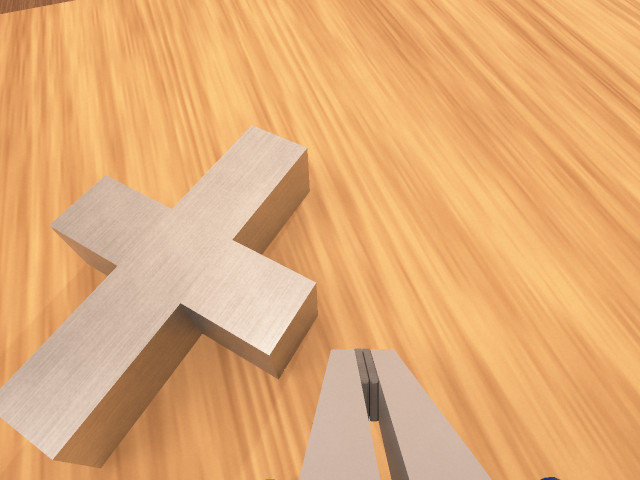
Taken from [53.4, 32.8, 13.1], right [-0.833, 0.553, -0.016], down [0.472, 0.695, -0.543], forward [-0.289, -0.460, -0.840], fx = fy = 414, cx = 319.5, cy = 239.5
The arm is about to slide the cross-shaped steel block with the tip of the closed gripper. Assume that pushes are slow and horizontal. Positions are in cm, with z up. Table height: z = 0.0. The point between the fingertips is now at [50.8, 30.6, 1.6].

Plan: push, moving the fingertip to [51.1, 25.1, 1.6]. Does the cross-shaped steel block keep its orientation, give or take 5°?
No
